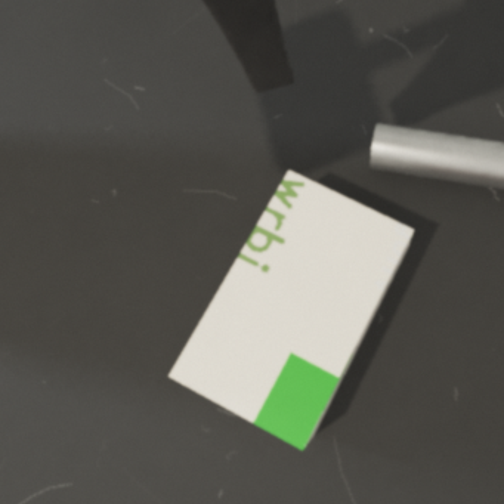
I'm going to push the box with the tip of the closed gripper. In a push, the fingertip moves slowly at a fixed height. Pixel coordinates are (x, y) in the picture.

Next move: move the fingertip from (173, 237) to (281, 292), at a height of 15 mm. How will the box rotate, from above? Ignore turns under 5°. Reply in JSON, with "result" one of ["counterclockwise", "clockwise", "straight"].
{"result": "straight"}
